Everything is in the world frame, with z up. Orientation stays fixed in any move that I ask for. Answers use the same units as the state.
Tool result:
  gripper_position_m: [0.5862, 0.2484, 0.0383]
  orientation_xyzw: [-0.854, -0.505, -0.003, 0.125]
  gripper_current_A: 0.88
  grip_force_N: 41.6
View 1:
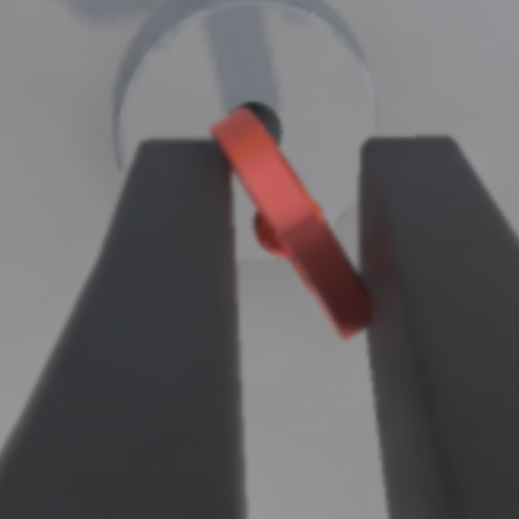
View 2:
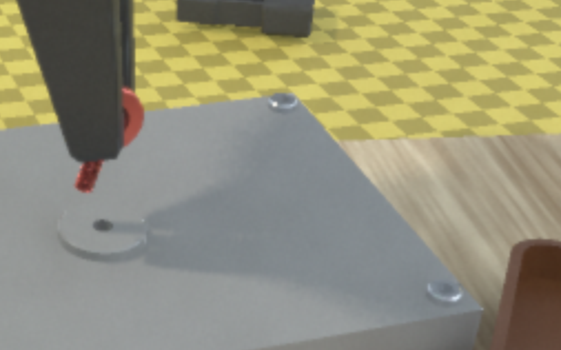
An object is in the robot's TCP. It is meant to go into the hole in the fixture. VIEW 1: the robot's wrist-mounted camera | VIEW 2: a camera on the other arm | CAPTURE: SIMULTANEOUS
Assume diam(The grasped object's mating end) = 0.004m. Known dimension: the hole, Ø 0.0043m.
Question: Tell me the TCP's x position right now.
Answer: 0.5862 m
